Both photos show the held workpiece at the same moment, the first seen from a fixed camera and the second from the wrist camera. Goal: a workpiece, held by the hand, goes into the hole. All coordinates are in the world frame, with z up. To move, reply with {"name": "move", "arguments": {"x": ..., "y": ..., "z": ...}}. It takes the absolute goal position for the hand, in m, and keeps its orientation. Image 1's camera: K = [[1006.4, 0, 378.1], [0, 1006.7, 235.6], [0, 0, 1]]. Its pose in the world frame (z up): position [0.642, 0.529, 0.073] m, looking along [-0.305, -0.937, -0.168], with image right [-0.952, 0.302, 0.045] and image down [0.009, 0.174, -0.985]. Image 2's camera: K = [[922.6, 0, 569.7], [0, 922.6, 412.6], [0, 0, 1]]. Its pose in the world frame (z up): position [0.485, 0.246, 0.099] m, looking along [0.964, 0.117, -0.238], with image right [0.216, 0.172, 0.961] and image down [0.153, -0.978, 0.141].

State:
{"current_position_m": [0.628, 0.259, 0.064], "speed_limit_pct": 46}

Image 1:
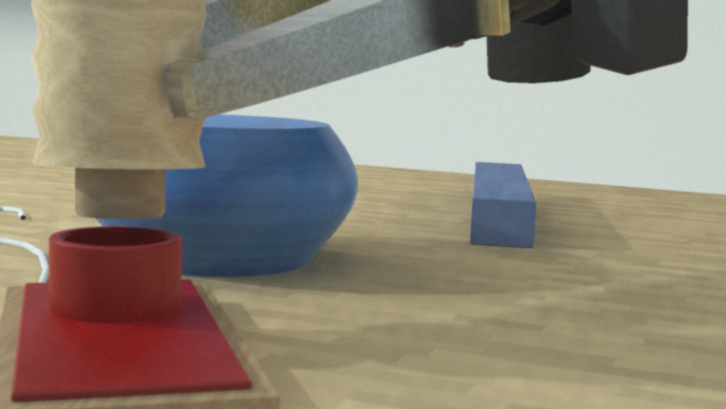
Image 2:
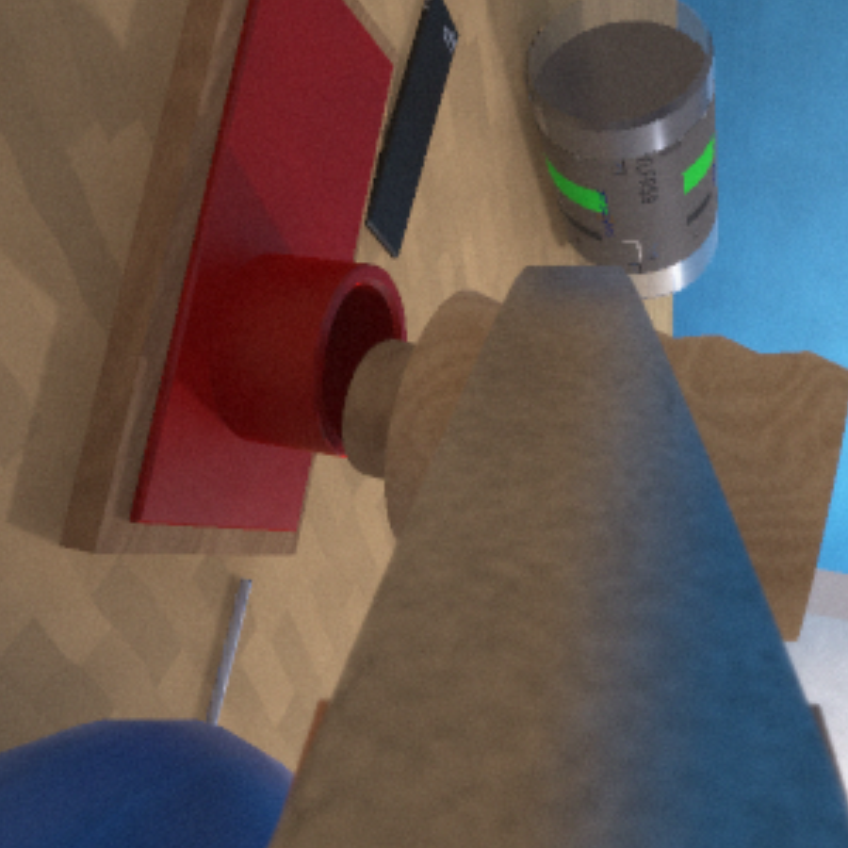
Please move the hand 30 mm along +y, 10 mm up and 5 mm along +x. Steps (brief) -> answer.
Now at [0.628, 0.259, 0.064]
Move by [0.005, 0.030, 0.010]
x: 0.628 + 0.005 = 0.633
y: 0.259 + 0.030 = 0.289
z: 0.064 + 0.010 = 0.074
Answer: {"name": "move", "arguments": {"x": 0.633, "y": 0.289, "z": 0.074}}
